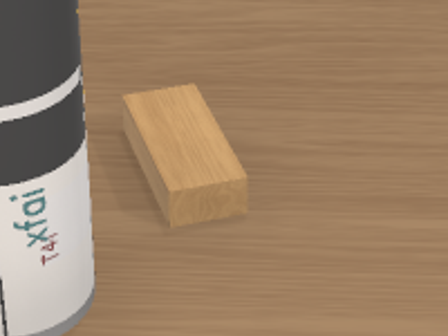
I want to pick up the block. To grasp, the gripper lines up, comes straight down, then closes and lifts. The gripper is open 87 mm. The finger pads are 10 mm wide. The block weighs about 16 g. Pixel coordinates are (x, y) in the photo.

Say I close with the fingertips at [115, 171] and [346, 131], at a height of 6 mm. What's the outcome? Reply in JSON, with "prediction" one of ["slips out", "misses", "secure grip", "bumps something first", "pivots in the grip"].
{"prediction": "secure grip"}
